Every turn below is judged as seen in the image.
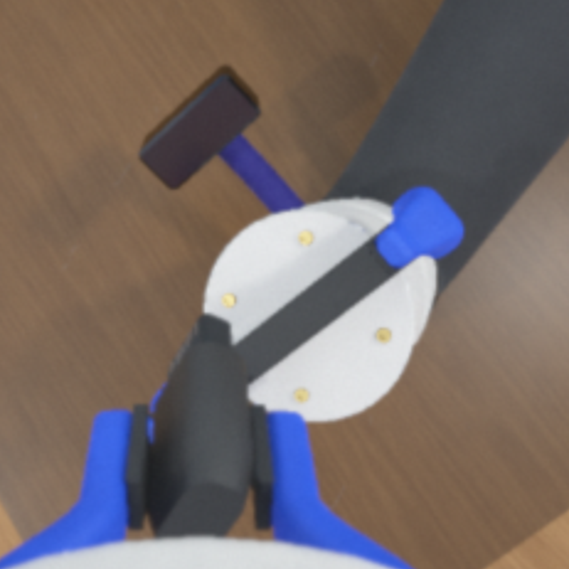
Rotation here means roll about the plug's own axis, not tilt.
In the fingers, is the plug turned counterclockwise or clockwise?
clockwise
